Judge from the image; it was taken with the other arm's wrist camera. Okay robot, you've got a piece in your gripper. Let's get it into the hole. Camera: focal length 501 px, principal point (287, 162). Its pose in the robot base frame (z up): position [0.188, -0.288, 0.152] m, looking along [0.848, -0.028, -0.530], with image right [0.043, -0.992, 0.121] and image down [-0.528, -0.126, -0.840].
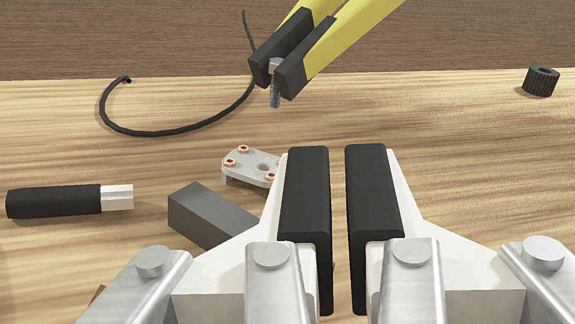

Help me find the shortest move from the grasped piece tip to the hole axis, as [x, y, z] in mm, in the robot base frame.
[1.2, 1.6, 0.0]
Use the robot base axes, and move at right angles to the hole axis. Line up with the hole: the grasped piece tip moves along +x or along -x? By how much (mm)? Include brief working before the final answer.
Move right ≈ -1.6 mm, along [0.02, -1.00, 0.00]
Move to the far side ≈ 1.2 mm, along [1.00, 0.02, 0.00]
x: -1.6 × 0.02 + 1.2 × 1.0 = 1.2 mm
=> +x, 1.2 mm
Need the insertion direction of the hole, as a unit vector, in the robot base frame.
[0.00, 0.00, -1.00]
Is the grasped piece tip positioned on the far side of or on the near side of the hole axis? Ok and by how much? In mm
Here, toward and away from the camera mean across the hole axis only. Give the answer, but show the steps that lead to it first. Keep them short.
Tip at (274, 106), hole at (264, 166)
Gap along the axis ≈ 36.9 mm
Pushed straight in, it lands at (266, 168)
Its miss has a component of 1.2 px to the near side
Scale that way ≈ 1.01 px/mm
Offset = 1.2 / 1.01 = 1.2 mm
=> near side, 1.2 mm
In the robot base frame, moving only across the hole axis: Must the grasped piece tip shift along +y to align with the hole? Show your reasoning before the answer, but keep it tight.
Move right ≈ -1.6 mm, along [0.02, -1.00, 0.00]
Move to the far side ≈ 1.2 mm, along [1.00, 0.02, 0.00]
y: -1.6 × -1.0 + 1.2 × 0.02 = 1.6 mm
=> yes
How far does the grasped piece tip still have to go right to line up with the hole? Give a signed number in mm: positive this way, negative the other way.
-1.6
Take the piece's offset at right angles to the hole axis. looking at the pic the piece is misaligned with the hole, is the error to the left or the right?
to the right
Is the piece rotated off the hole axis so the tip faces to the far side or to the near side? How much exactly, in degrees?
near side, 1°
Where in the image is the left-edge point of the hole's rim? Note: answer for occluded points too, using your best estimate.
(257, 166)
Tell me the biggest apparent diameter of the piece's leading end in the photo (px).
12 px
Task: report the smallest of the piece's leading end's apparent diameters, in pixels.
5 px
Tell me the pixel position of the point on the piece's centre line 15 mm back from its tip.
(277, 78)
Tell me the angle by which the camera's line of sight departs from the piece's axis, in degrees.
65°
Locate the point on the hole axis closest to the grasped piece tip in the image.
(271, 105)
